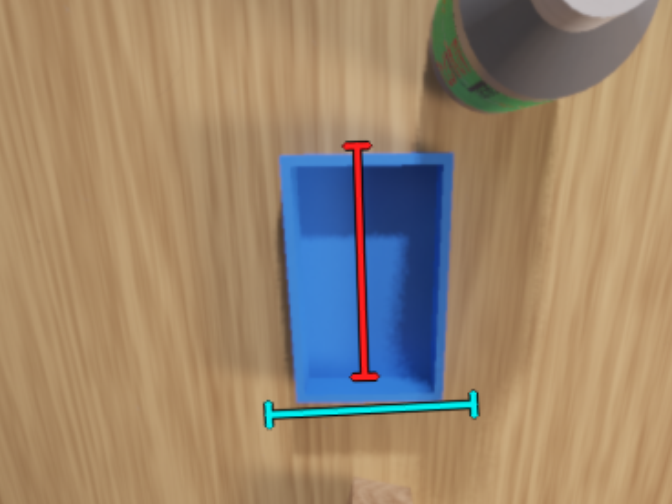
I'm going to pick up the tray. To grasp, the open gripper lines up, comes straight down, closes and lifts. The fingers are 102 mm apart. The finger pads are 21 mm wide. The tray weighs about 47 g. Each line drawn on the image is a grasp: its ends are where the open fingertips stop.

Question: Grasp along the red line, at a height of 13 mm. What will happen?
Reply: A finger hits the tray on the way in.
